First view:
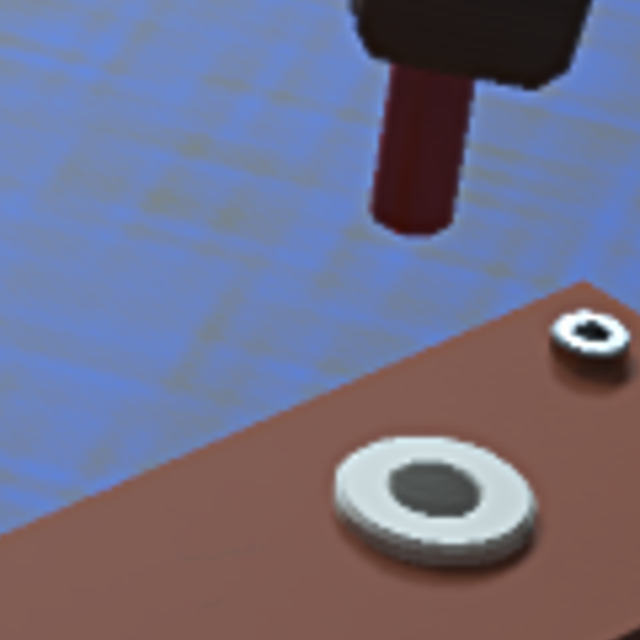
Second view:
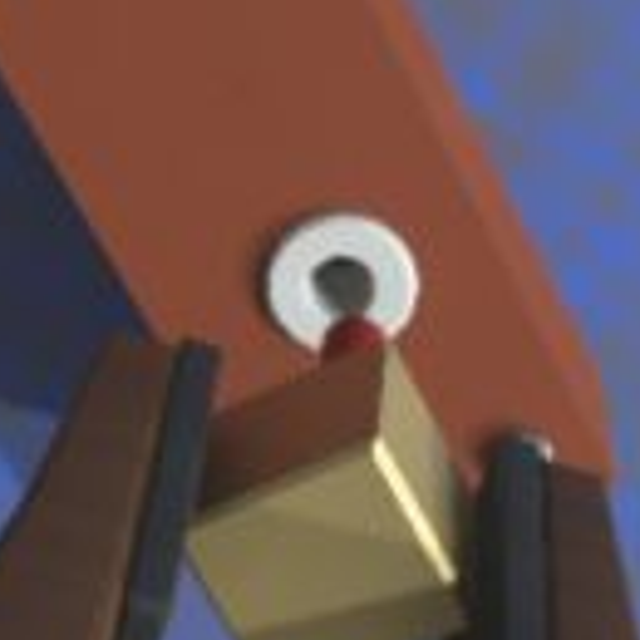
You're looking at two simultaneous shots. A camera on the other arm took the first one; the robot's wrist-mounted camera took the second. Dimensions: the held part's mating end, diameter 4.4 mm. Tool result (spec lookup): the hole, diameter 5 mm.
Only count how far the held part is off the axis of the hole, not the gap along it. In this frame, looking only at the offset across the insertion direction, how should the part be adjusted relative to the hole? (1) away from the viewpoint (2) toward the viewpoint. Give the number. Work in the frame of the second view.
1

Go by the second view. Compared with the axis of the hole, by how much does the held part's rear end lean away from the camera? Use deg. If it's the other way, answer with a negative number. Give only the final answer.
-1

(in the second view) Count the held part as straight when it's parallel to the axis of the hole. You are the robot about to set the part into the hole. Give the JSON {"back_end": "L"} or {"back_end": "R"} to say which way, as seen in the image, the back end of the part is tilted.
{"back_end": "L"}

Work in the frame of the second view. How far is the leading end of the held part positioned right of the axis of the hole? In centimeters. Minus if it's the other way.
0.1

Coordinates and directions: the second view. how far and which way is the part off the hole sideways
1 mm right

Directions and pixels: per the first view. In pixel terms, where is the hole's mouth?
(436,489)

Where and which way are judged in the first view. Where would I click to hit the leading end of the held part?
(410,216)

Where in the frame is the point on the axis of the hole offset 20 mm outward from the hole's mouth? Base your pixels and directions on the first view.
(489,171)

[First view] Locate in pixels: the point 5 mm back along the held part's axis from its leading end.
(423,135)

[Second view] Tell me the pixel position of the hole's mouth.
(340,288)

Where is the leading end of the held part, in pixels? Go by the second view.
(355,344)

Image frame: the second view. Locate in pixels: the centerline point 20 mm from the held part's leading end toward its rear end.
(336,489)

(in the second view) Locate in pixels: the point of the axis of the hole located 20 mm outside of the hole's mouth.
(330,413)

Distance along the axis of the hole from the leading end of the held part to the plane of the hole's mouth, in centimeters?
1.7 cm

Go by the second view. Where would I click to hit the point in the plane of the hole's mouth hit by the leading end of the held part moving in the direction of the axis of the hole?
(361,246)

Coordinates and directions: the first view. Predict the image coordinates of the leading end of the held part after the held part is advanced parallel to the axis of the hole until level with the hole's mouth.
(369,477)

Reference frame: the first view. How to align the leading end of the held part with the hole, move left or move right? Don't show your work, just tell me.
Right
